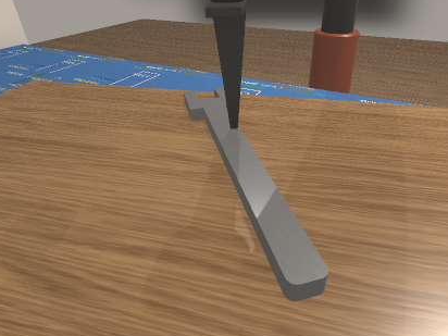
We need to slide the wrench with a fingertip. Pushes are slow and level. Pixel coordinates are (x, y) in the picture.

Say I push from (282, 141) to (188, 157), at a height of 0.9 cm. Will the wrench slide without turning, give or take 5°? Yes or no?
No
